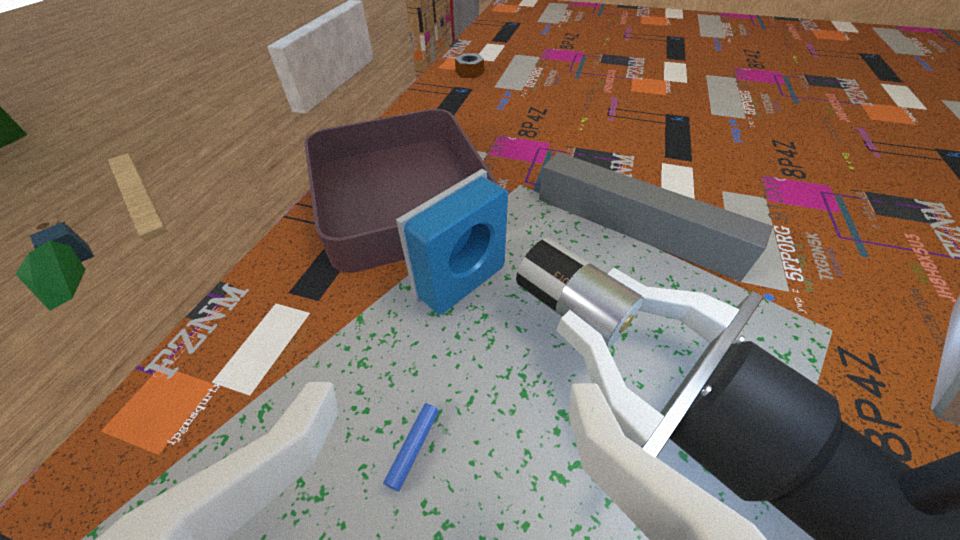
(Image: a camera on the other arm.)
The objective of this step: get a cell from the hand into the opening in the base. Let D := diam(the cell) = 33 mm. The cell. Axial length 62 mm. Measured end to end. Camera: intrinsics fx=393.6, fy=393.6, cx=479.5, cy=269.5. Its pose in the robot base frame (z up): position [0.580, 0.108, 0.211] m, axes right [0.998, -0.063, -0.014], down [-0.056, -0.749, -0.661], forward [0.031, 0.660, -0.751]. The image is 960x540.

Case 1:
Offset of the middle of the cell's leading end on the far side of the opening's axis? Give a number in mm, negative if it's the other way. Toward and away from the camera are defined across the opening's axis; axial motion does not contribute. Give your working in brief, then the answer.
Tip at (534, 261), opening at (472, 250)
Gap along the axis ≈ 32.2 mm
Pushed straight in, it lands at (495, 235)
Its miss has a component of 9.6 px to the far side
Scale that way ≈ 0.82 px/mm
Offset = 9.6 / 0.82 = 11.7 mm
Final answer: 11.7
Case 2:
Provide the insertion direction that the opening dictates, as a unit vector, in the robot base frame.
[-0.66, 0.75, 0.00]
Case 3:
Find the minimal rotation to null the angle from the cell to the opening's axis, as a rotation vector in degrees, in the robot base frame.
[0, 0, 0]
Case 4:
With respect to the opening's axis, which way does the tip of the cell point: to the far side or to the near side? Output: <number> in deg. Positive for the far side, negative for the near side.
0
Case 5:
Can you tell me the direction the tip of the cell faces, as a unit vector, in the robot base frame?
[-0.66, 0.75, 0.00]
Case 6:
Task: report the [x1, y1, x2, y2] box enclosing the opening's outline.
[450, 225, 492, 275]
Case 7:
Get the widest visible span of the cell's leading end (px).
56 px
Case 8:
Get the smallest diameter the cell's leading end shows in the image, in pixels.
22 px
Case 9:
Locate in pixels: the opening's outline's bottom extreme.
(456, 274)
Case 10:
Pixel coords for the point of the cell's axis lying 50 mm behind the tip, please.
(607, 310)
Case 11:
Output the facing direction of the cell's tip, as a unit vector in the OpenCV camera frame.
[-0.70, -0.53, 0.48]
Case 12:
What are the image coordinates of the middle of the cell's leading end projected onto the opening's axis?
(512, 279)
